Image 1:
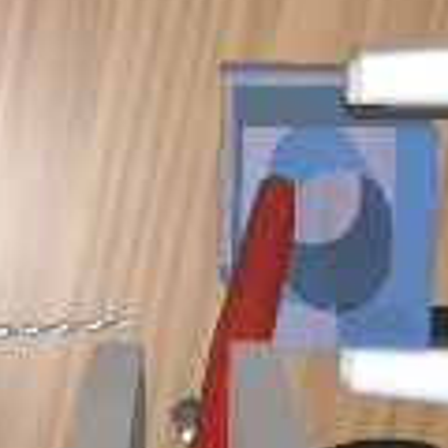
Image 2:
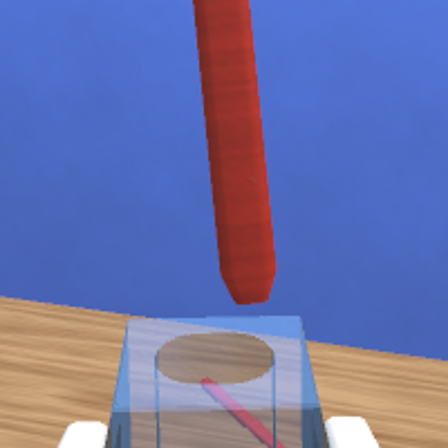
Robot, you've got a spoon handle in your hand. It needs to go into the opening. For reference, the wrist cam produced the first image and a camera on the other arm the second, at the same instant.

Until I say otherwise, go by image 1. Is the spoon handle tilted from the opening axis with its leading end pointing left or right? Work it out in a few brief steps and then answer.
Leading end at [278, 201]
50 mm back along its center line: [236, 371]
If it were straight, that would be at [311, 325]
The difference has a component of 74.8 px left
At about 12.77 px/mm, that's 74.8 / 12.77 = 5.9 mm
Its tail end leans asin(5.9 / 50) = 7° that way, so its leading end points right
So: Right
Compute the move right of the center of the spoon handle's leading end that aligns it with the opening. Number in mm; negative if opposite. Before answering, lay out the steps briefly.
Leading end at [278, 201], opening at [337, 242]
Gap along the axis ≈ 4.1 mm
Pushed straight in, it lands at [276, 194]
Its miss has a component of 62.4 px left
Scale that way ≈ 9.16 px/mm
Offset = 62.4 / 9.16 = 6.8 mm
So: 6.8
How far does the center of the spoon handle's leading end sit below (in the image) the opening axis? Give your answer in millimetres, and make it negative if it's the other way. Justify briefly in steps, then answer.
Leading end at [278, 201], opening at [337, 242]
Gap along the axis ≈ 4.1 mm
Pushed straight in, it lands at [276, 194]
Its miss has a component of 48.4 px up in the image
Scale that way ≈ 8.98 px/mm
Offset = 48.4 / 8.98 = 5.4 mm
So: -5.4
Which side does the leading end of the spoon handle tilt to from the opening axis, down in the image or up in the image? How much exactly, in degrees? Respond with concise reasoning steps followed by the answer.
Leading end at [278, 201]
50 mm back along its center line: [236, 371]
If it were straight, that would be at [311, 325]
The difference has a component of 47.9 px down in the image
At about 12.28 px/mm, that's 47.9 / 12.28 = 3.9 mm
Its tail end leans asin(3.9 / 50) = 4° that way, so its leading end points up in the image
So: 4° up
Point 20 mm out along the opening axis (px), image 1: [355, 286]
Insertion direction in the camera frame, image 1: [0.00, -0.25, 0.97]
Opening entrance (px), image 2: [214, 357]
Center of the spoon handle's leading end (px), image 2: [251, 300]
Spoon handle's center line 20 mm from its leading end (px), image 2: [237, 158]
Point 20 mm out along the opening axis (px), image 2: [211, 211]
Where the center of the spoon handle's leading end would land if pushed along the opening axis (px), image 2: [252, 328]
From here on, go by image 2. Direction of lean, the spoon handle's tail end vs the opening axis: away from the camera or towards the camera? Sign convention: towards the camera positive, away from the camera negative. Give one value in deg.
-7
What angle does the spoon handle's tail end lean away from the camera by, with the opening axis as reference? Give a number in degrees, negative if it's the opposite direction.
7
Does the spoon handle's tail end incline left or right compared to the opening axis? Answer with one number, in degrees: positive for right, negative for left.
-5
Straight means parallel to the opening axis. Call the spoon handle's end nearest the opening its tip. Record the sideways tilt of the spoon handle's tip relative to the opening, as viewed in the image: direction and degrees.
Right, 5°
